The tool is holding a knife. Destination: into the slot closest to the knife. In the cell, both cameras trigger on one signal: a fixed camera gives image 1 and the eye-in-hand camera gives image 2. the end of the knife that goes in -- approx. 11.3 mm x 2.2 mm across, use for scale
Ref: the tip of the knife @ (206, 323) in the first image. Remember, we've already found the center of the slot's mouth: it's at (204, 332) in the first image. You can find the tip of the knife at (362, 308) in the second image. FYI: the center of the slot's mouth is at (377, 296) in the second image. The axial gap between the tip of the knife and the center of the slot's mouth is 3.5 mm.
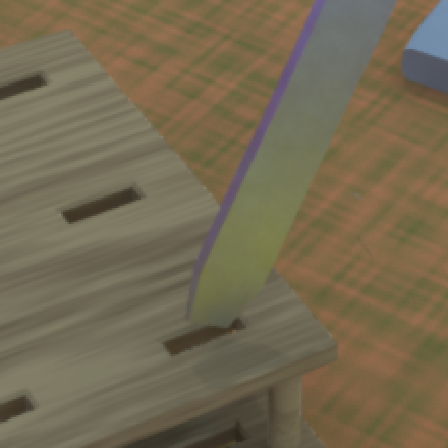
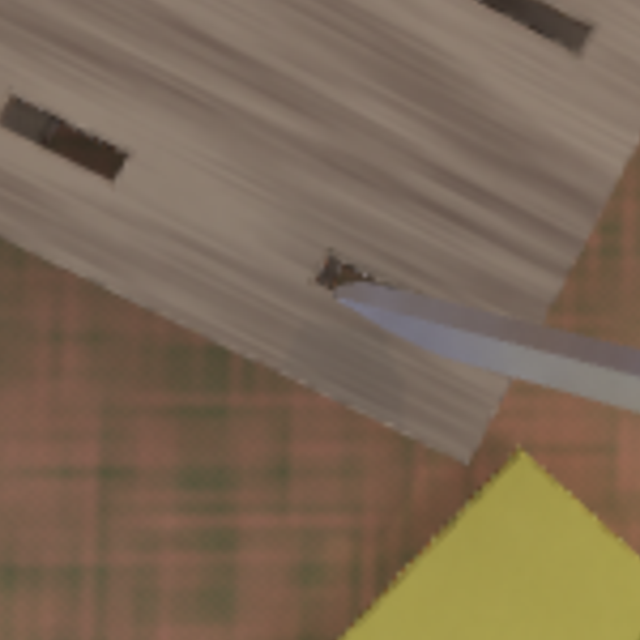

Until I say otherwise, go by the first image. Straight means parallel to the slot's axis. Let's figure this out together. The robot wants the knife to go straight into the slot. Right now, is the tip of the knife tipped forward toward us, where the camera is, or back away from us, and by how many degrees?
Forward toward us, 21 degrees.

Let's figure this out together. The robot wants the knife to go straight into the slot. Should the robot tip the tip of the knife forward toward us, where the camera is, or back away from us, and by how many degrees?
Back away from us, 21 degrees.

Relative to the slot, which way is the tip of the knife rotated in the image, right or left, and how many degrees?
Left, 24 degrees

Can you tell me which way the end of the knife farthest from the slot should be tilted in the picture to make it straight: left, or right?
Left

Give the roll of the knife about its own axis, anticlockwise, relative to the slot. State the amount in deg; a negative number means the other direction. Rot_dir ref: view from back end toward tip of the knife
-3

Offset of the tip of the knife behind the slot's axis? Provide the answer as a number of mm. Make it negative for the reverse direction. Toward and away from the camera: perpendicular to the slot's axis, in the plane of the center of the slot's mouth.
-1.9

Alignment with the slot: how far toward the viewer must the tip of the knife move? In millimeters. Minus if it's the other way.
-1.9
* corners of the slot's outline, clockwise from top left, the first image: (161, 339), (236, 311), (246, 324), (171, 353)
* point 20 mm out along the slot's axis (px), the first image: (203, 227)
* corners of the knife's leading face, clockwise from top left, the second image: (337, 286), (392, 320), (386, 329), (331, 296)
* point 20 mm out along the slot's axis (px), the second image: (369, 289)
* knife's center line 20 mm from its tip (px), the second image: (464, 335)
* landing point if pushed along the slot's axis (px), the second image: (363, 309)
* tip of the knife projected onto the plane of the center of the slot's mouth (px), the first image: (206, 341)
